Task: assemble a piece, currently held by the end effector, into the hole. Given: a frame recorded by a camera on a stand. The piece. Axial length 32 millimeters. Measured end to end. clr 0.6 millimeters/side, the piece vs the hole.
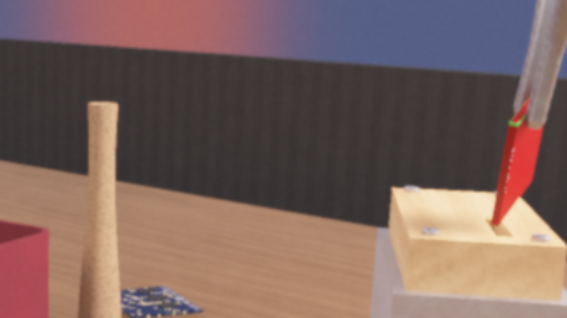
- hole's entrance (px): (497, 226)
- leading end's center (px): (511, 202)
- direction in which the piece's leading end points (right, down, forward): [0.06, 0.77, 0.63]
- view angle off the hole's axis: 79°
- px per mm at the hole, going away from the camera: 0.7
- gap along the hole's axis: 6.8 mm
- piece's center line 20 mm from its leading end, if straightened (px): (519, 128)
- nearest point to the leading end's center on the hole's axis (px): (499, 201)
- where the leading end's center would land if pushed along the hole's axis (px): (508, 226)
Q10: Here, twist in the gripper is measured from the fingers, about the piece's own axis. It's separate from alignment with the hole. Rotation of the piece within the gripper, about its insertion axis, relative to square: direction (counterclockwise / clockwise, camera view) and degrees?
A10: clockwise, 27°
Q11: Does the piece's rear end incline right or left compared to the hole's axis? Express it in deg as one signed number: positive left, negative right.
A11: -4
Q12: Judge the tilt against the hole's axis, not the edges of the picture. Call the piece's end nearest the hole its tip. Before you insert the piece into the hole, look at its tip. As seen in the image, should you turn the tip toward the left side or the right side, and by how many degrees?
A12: The right side, 4 degrees
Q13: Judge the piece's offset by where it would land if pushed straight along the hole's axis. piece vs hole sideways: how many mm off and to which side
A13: 3.0 mm, right
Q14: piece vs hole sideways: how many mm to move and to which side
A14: 3.0 mm, left
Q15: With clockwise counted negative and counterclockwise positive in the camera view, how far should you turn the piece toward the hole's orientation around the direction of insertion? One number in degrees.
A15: +27°
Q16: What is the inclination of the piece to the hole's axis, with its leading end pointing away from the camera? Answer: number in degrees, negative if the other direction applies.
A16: +26
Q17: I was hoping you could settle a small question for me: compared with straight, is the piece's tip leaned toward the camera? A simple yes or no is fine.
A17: No
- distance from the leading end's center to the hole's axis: 3.0 mm
